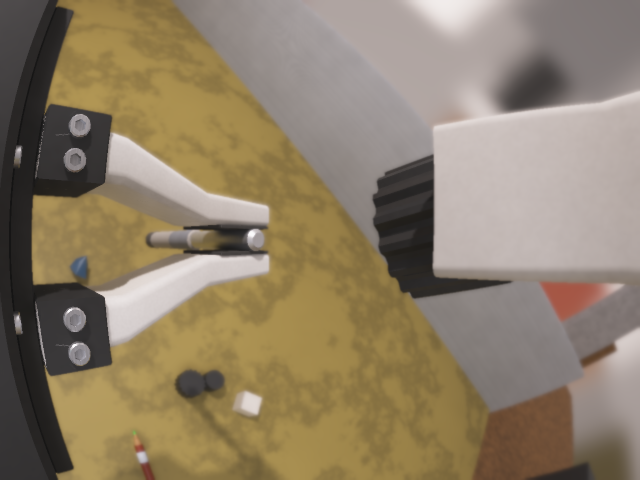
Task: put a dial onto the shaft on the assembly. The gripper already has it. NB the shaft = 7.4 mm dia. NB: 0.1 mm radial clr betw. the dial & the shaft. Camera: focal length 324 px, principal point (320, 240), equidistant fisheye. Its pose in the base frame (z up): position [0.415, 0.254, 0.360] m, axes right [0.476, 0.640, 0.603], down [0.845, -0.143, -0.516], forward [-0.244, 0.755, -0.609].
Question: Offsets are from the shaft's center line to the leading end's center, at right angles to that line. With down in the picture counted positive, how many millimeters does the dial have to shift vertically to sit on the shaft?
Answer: 1.5 mm
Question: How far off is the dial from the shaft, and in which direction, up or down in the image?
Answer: 1.5 mm up
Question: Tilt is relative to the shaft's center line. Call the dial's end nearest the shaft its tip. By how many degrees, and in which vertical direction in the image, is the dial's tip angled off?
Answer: 12° down
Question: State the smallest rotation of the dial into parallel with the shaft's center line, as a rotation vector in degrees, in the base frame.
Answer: [1, 12, -1]
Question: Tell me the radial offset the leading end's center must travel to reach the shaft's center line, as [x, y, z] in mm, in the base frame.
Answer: [1.2, -0.4, -0.7]
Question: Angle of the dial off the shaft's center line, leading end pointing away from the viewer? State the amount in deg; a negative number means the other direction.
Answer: 1
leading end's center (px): (408, 233)
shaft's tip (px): (258, 240)
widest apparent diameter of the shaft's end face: 15 px
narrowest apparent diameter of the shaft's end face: 11 px
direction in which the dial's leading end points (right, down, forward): [-0.74, 0.21, 0.64]
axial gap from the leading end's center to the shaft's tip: 53.2 mm
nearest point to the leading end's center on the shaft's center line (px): (407, 240)
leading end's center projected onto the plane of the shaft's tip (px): (258, 235)
